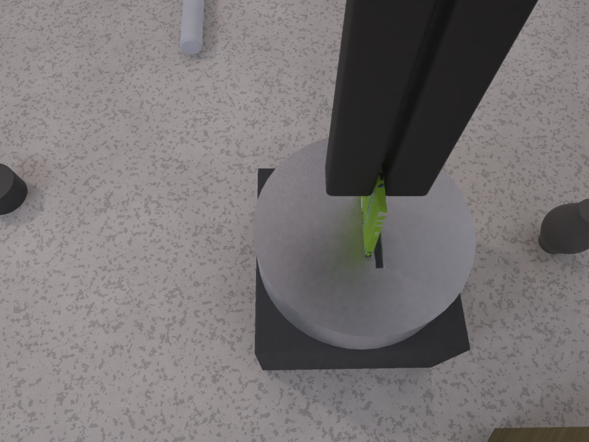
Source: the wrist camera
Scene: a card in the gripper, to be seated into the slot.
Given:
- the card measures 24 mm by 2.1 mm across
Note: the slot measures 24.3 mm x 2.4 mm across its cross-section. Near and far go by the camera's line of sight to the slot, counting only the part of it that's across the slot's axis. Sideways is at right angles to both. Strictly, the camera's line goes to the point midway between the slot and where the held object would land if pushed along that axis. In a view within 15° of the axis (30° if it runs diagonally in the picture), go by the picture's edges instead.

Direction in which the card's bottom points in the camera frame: [0.03, 0.43, 0.90]
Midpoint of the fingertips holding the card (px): (375, 179)
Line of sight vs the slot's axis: 26°
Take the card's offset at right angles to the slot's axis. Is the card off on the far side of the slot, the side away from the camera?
Yes
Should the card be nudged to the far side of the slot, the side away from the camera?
No
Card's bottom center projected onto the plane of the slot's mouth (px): (365, 224)
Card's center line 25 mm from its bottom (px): (375, 185)
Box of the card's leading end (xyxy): [359, 192, 371, 257]
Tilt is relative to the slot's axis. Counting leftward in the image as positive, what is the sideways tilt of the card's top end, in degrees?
2°
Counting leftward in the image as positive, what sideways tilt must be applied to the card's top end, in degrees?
-2°
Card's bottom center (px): (365, 223)
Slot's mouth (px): (376, 232)
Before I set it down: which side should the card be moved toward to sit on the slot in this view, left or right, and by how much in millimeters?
Right, 4 millimeters
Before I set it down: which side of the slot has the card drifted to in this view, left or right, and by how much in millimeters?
Left, 4 millimeters
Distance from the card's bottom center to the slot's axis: 5 mm
